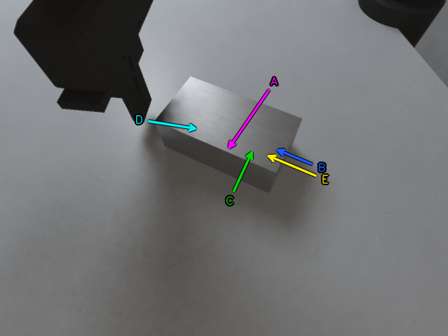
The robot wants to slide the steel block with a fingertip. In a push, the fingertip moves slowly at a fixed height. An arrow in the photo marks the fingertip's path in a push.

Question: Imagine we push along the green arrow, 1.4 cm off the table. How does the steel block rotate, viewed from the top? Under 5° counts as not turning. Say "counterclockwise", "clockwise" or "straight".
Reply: counterclockwise
